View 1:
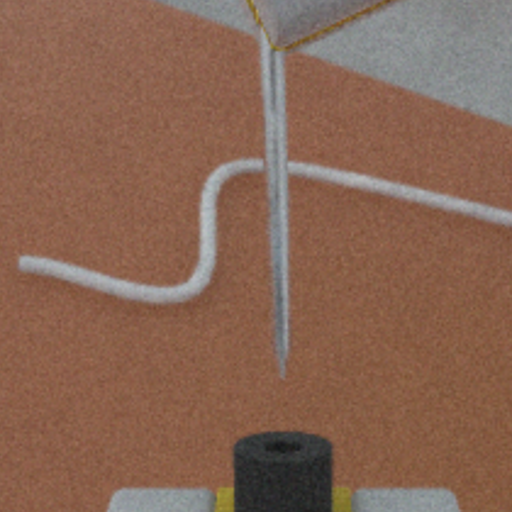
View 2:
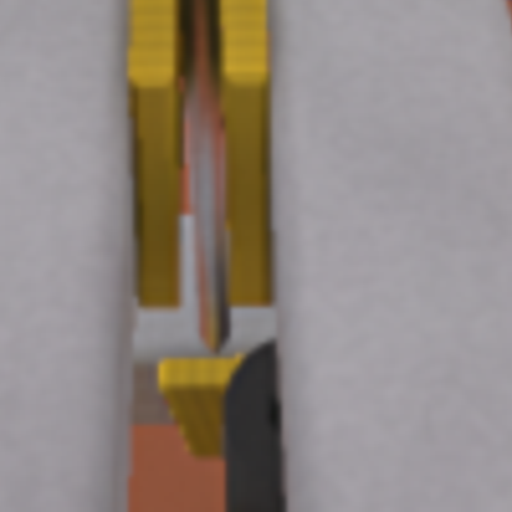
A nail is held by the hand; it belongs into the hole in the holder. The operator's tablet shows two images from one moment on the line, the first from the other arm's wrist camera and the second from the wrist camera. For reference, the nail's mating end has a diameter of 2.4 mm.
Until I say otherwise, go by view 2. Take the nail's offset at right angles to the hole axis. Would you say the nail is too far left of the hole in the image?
Yes
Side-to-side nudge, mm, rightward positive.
6.1 mm
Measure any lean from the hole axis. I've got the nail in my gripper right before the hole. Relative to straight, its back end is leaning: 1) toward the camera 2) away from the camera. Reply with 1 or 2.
2
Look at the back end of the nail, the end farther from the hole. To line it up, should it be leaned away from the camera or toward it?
Toward it
